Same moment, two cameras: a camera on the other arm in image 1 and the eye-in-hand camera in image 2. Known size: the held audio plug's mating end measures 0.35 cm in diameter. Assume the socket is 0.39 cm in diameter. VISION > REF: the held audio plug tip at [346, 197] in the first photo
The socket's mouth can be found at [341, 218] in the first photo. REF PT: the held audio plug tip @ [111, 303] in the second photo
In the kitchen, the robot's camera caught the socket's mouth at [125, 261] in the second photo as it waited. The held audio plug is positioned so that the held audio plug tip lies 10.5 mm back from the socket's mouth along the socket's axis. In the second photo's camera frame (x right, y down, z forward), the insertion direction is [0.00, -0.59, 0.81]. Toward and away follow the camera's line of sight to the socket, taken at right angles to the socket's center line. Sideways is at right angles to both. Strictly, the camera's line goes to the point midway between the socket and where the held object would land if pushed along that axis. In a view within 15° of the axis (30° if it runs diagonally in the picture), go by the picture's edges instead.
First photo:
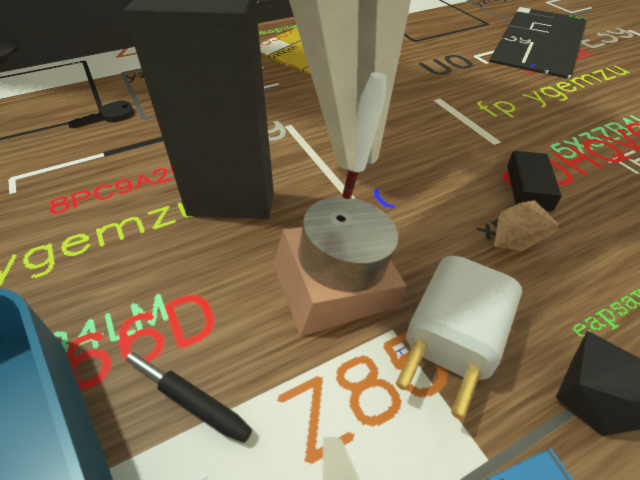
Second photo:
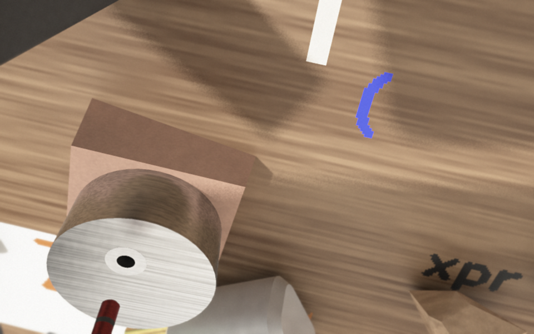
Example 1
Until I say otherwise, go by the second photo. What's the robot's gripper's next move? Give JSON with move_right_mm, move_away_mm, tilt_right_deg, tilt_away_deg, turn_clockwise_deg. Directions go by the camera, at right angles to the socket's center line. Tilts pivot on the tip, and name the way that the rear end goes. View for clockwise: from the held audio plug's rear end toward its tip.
{"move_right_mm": 0.1, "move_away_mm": 0.0, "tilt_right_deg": 0, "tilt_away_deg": 0, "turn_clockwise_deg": 0}
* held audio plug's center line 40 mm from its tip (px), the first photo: [374, 94]
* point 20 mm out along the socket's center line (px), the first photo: [352, 176]
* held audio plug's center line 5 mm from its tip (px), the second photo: [103, 325]
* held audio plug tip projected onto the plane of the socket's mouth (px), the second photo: [125, 261]
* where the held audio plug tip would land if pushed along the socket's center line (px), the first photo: [340, 218]
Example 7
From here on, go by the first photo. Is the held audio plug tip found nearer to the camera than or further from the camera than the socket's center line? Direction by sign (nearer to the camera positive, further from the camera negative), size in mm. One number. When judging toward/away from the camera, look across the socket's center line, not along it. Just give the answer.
0.1
